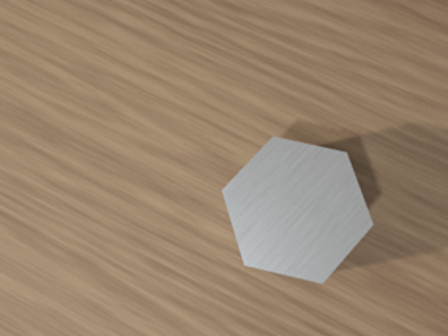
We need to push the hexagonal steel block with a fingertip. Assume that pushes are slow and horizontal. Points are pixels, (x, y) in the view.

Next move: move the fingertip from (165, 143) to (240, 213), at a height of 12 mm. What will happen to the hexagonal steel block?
It slides, and turns counterclockwise by about 10° (seen from above).
